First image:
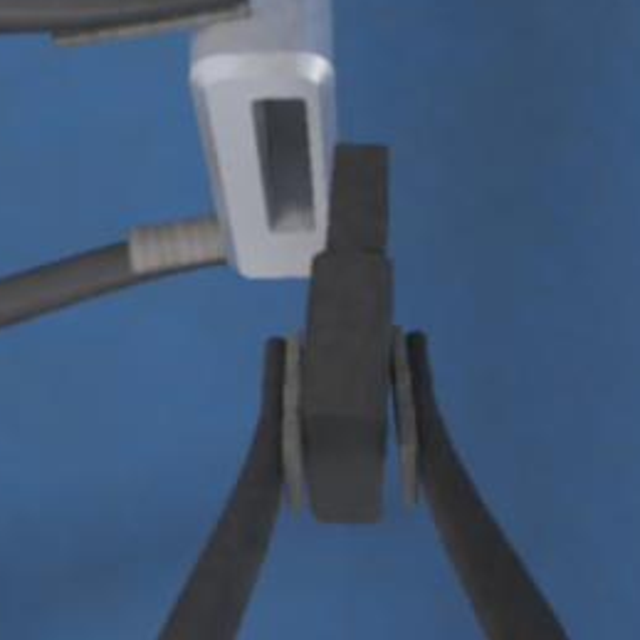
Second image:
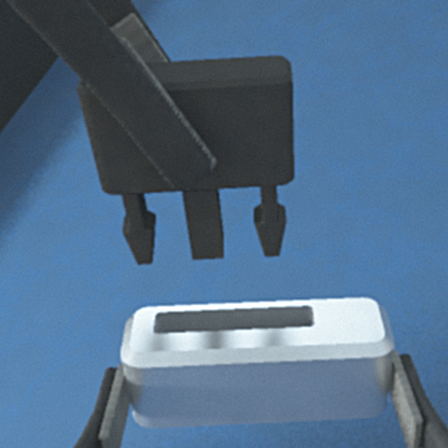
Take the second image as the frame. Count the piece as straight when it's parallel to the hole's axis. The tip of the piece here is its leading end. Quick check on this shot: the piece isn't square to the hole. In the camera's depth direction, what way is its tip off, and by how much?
Away from the camera, 6°
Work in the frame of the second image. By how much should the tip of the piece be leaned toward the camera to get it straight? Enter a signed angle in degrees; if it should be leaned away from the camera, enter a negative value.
6°
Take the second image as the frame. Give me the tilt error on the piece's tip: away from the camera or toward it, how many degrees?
Away from the camera, 6°
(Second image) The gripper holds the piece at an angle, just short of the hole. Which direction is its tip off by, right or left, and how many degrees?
Right, 2 degrees
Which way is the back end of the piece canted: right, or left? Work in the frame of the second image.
It's canted left.
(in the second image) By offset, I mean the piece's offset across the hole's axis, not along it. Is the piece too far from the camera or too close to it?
Too far from the camera, by 12 mm.
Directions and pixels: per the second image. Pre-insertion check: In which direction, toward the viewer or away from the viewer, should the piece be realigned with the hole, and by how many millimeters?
Toward the viewer, 12 mm
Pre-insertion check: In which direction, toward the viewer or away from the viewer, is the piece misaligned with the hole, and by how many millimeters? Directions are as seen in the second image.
Away from the viewer, 12 mm
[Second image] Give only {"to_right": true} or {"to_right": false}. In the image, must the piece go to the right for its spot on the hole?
{"to_right": true}
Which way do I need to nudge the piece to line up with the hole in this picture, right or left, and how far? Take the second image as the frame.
Right, 5 mm
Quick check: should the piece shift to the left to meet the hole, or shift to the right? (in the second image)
It should shift to the right.
